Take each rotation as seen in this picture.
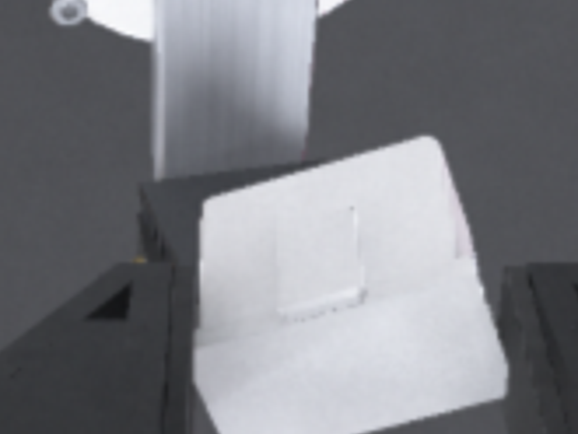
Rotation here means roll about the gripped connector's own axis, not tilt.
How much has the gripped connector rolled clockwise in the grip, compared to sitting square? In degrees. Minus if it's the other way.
-19

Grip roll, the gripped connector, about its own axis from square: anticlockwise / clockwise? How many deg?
anticlockwise, 19°
